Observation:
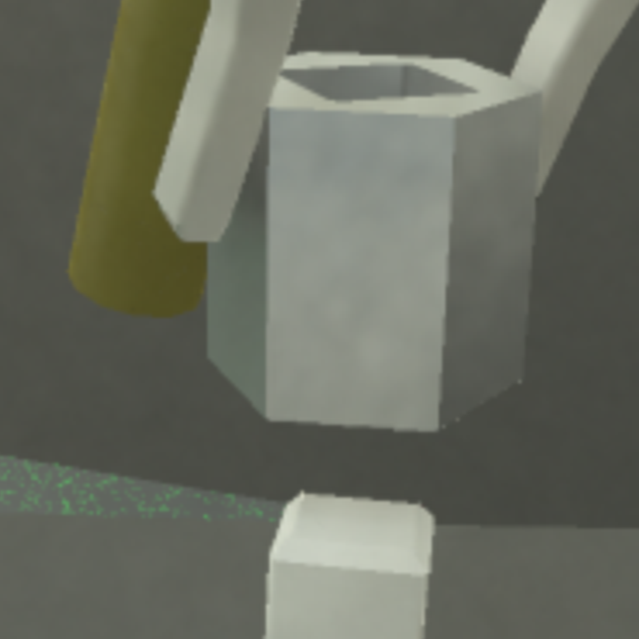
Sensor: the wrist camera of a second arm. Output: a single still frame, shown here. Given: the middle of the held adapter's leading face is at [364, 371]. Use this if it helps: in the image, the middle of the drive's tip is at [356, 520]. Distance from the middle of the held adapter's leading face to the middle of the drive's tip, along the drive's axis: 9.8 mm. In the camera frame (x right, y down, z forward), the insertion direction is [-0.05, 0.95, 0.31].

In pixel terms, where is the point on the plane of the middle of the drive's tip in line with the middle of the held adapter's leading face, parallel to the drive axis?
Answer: [356, 476]

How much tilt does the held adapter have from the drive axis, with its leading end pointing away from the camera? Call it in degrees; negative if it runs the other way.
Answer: 6

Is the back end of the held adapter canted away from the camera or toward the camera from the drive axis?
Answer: toward

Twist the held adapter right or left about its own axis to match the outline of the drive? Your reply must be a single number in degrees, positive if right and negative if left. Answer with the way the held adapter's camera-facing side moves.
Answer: -30

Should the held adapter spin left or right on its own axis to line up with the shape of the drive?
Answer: left

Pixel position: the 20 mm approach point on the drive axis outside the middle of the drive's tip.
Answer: [373, 282]

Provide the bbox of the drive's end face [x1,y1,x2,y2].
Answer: [284, 491, 423, 552]

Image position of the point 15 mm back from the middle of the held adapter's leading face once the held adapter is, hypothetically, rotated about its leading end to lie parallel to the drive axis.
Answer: [375, 199]

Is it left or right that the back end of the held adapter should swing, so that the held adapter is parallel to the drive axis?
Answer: right

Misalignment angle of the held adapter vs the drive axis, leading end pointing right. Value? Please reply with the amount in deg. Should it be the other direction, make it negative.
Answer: 2

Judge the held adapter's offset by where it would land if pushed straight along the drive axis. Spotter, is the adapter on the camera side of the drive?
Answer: No
